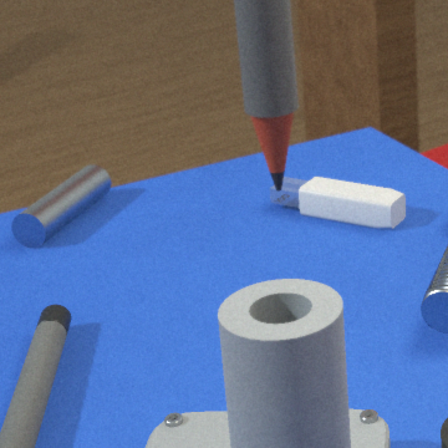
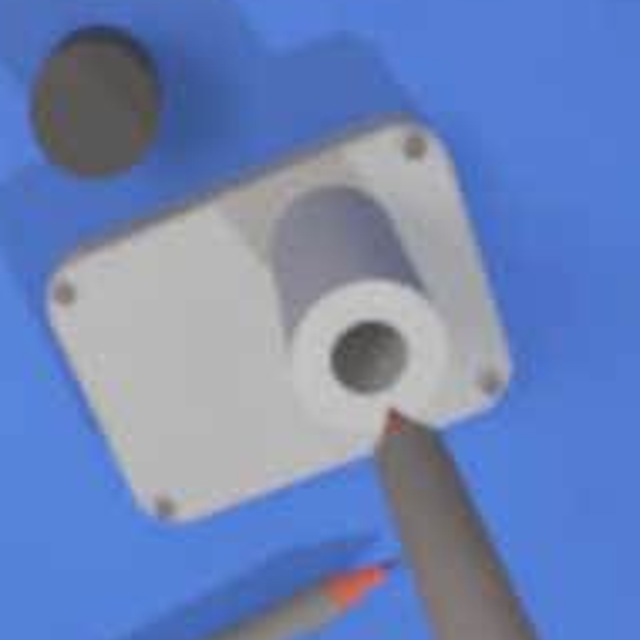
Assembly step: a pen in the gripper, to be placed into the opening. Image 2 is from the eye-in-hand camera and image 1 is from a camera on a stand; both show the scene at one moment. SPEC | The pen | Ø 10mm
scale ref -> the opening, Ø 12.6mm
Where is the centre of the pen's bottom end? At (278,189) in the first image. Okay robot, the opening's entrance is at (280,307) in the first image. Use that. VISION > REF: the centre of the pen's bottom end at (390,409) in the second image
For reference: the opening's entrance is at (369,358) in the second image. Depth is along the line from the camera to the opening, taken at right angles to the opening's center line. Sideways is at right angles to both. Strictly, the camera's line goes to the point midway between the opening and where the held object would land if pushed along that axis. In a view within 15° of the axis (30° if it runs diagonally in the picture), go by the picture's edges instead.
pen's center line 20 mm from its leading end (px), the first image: (270,91)
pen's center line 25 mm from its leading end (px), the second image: (420,482)
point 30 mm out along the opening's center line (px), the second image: (393,431)
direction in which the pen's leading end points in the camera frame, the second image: [-0.02, -0.51, 0.86]
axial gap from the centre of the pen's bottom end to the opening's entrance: 26 mm
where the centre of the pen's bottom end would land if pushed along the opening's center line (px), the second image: (369,348)
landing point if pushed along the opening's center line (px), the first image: (287,309)
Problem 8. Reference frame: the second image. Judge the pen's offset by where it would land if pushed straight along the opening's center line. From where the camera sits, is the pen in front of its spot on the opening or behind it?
in front
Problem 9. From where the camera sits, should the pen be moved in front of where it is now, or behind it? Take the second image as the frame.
behind
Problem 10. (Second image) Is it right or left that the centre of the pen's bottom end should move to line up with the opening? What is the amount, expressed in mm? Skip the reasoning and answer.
1 mm left
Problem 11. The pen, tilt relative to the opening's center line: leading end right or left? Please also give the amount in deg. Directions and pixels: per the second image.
1 degree left
